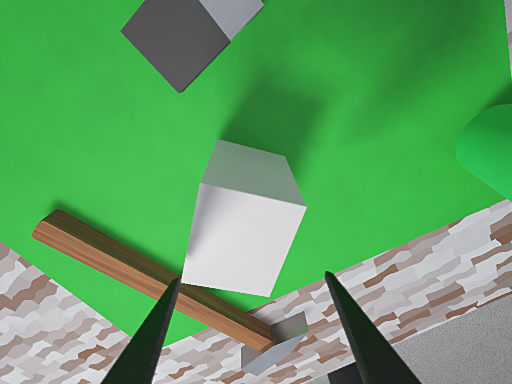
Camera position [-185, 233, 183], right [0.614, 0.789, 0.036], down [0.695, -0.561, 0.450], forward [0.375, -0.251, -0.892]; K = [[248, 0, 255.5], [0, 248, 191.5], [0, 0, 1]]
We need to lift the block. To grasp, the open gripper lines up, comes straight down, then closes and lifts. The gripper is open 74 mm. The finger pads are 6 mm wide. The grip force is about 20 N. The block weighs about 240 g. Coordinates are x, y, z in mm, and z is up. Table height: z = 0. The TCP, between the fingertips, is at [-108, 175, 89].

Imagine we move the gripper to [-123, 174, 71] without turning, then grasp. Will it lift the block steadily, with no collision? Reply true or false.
true

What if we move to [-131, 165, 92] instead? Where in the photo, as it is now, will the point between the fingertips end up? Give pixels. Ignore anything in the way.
[207, 263]

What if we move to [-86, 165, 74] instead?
[262, 286]

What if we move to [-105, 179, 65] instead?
[259, 245]

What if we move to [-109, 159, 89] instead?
[228, 290]

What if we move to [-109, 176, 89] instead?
[253, 275]

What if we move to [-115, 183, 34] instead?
[254, 206]

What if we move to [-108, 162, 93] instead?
[234, 294]

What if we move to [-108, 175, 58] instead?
[252, 239]
